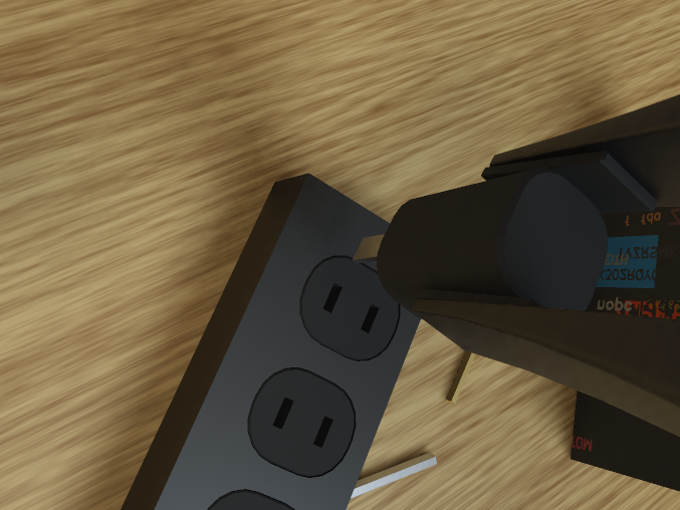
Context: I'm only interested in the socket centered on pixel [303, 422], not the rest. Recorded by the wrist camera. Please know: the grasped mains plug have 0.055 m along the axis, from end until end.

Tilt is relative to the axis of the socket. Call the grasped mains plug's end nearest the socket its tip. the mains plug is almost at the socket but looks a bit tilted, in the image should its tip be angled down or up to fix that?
its tip should be angled up.

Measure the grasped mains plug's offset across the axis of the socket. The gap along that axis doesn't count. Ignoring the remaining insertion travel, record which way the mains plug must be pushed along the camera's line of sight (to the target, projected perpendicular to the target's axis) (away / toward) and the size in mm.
Toward, 2.2 mm

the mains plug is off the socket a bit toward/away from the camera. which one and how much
away, 2.2 mm

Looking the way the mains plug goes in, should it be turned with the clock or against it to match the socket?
Against it

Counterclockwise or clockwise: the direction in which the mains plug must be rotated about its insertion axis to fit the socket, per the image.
counterclockwise

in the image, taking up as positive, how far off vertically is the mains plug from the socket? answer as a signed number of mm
+41.0 mm

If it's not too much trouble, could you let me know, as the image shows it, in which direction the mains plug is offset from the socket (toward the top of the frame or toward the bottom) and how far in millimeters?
Toward the top of the frame, 41.0 mm
